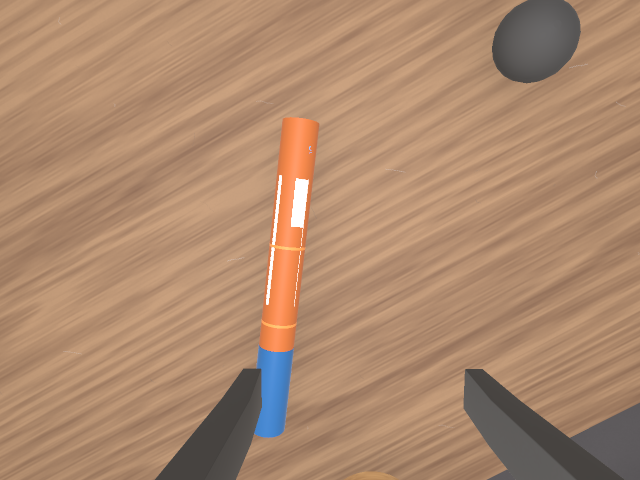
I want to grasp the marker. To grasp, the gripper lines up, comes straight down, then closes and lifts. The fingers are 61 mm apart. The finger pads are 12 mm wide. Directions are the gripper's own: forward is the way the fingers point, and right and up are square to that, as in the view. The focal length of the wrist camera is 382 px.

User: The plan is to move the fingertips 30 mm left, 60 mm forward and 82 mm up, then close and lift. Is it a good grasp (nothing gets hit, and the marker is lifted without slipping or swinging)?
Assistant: Yes.

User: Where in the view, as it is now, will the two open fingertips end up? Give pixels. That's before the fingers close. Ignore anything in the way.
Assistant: [212, 140] and [352, 140]

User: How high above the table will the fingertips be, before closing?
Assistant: 6 mm

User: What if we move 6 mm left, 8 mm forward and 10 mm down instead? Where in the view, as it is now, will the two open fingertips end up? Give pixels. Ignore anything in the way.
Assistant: [245, 405] and [434, 406]
